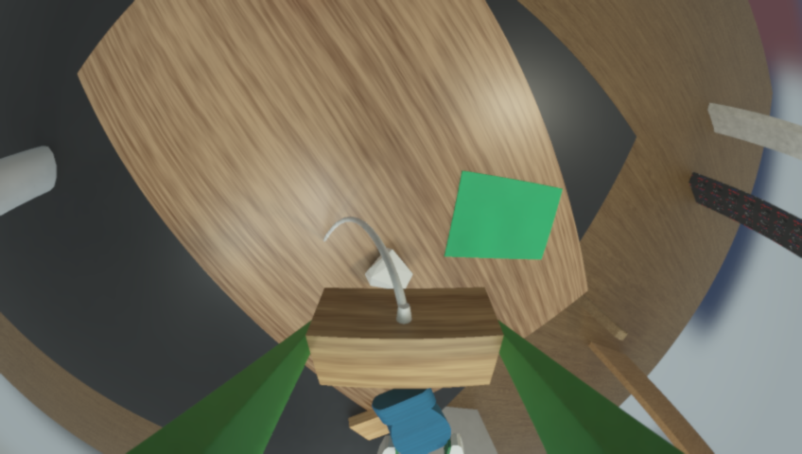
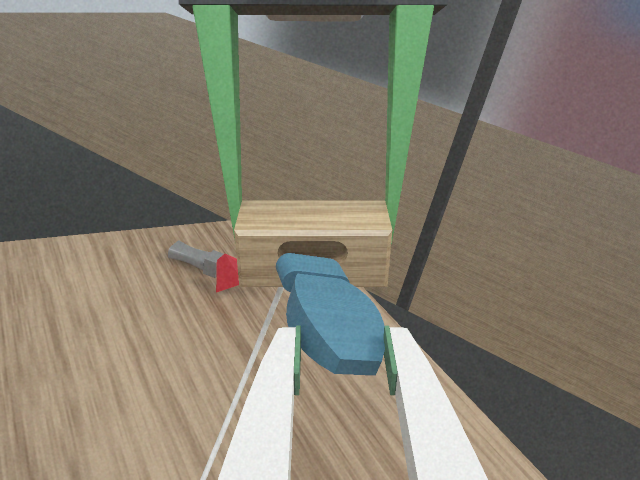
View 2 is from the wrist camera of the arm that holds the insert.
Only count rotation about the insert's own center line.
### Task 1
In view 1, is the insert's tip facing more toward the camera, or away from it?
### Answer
toward
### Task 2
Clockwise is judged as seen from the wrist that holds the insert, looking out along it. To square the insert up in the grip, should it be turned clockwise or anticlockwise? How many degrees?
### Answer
18 degrees anticlockwise
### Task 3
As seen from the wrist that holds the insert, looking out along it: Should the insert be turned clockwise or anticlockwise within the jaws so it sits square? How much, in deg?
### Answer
18 degrees anticlockwise
